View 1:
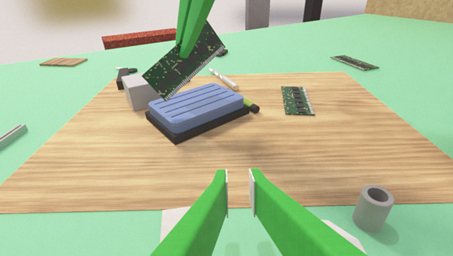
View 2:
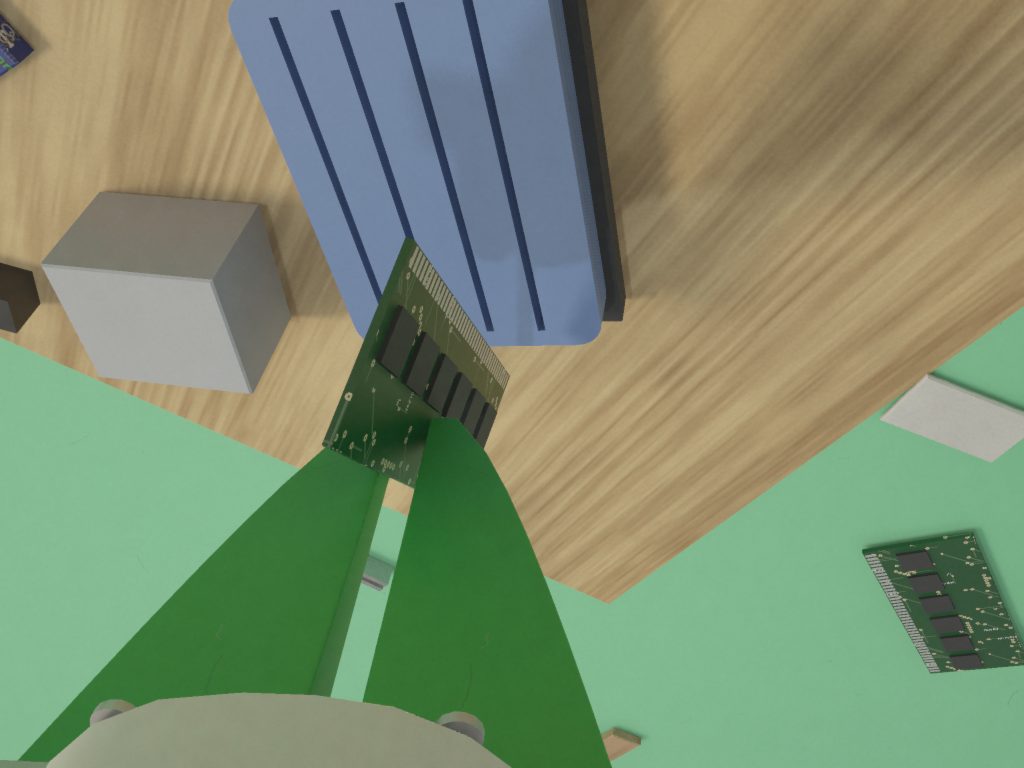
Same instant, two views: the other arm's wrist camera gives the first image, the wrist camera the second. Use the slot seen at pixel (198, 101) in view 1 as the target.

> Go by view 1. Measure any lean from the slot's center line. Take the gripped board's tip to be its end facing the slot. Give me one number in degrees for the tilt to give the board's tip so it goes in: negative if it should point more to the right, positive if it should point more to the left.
+33°

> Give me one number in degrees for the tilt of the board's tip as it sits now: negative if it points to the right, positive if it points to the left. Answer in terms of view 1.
-33°

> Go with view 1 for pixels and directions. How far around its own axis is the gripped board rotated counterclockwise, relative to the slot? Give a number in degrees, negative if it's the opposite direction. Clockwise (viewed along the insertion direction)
-9

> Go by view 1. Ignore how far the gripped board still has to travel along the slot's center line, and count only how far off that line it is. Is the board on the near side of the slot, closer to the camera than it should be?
Yes
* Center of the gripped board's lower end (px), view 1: (196, 74)
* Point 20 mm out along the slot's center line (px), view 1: (197, 85)
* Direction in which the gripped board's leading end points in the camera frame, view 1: [0.56, 0.67, 0.49]
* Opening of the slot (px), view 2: (451, 190)
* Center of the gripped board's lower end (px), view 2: (469, 321)
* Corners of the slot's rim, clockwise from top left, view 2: (396, 11), (406, 10), (493, 326), (485, 327)
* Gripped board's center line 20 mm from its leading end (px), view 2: (434, 414)
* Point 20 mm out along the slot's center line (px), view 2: (430, 245)
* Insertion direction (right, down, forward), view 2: [0.18, -0.72, 0.67]
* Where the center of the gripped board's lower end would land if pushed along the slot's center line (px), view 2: (503, 210)
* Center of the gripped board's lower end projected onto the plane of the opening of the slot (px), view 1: (199, 105)
